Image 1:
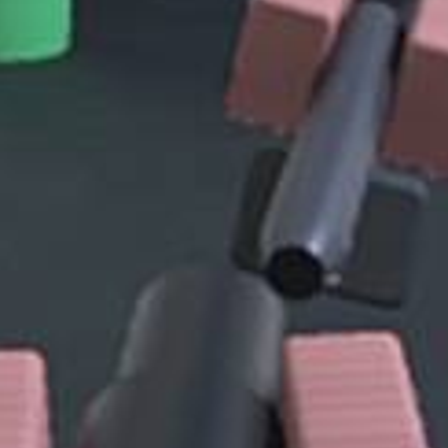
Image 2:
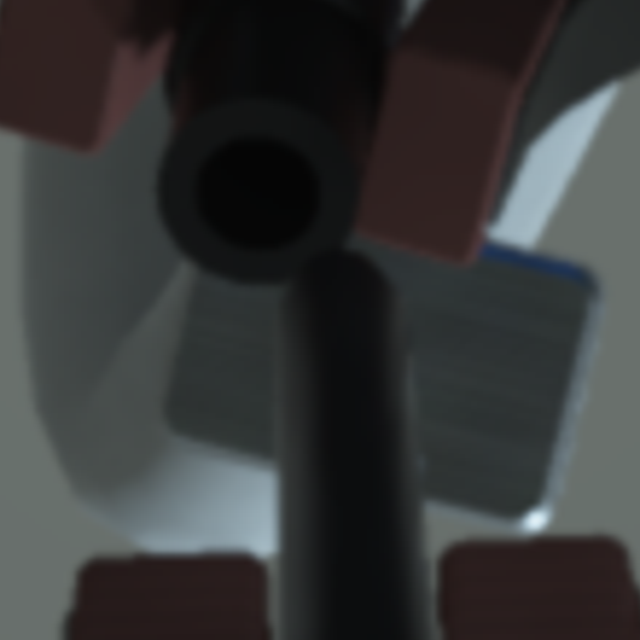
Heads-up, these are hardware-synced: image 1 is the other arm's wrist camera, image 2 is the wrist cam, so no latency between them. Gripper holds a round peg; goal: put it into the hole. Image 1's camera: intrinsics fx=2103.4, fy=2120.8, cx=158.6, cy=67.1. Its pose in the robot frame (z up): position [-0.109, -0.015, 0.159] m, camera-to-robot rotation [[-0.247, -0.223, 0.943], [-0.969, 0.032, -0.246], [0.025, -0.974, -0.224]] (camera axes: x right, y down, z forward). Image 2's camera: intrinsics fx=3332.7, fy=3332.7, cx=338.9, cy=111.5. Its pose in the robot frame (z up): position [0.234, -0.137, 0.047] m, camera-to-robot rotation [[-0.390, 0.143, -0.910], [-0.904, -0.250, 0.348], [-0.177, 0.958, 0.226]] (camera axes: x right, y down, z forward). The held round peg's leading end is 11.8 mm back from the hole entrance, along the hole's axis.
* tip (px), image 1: (295, 273)
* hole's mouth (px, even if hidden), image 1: (211, 334)
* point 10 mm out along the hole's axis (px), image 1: (223, 275)
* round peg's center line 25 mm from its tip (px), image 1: (332, 156)
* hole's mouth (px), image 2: (257, 193)
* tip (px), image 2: (340, 288)
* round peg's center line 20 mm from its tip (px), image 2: (347, 446)
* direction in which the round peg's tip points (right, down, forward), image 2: [-0.02, -0.38, 0.92]
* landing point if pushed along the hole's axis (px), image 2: (351, 206)
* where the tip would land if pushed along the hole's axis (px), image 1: (284, 343)

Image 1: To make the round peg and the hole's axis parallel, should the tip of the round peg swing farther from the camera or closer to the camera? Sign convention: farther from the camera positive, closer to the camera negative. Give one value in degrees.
0.5

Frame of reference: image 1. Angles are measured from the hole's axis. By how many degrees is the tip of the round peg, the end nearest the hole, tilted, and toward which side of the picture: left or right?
4.5° to the left

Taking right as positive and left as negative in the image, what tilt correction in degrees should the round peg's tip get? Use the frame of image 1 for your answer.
4.5°

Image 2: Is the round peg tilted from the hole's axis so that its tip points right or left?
left

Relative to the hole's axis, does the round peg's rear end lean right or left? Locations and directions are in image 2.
right
